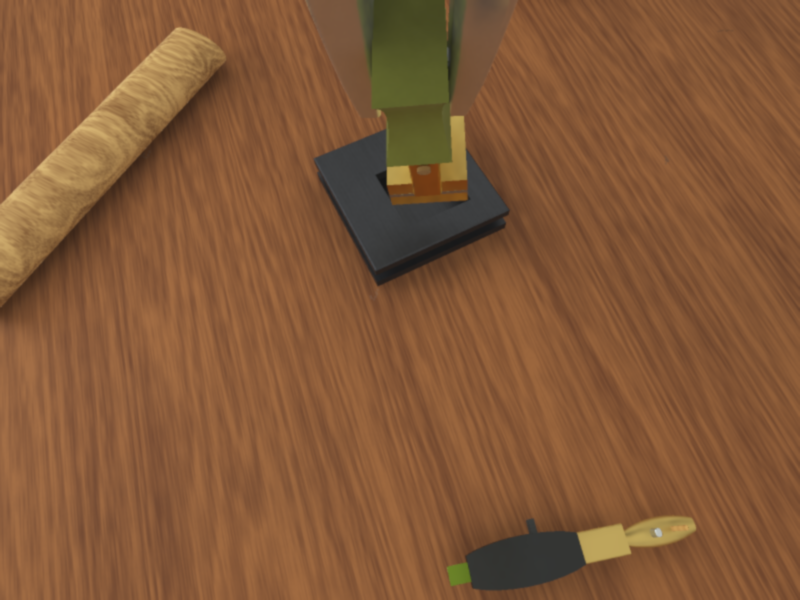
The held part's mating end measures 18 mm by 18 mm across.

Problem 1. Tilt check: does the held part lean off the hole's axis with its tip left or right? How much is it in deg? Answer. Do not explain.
Right, 5°
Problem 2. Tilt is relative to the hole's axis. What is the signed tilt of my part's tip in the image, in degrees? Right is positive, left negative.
5°
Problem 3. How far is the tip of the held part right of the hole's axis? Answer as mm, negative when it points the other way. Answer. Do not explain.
2
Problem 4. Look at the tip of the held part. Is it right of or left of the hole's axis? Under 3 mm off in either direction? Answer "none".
none
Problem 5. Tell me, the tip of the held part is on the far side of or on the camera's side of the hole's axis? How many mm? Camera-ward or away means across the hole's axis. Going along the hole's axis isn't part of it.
Camera's side, 11 mm
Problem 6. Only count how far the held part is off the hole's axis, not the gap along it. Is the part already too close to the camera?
Yes
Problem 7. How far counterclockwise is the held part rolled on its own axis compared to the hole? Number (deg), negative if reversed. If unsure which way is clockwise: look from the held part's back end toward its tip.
-27
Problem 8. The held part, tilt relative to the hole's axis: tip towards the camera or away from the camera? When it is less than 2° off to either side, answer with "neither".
Away
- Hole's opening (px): (422, 186)
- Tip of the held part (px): (428, 171)
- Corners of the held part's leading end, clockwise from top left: (394, 144), (462, 139), (465, 200), (394, 204)
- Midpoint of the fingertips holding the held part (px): (413, 101)
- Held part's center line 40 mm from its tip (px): (413, 49)
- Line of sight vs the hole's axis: 36°
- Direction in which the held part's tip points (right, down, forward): [0.12, 0.32, 0.94]
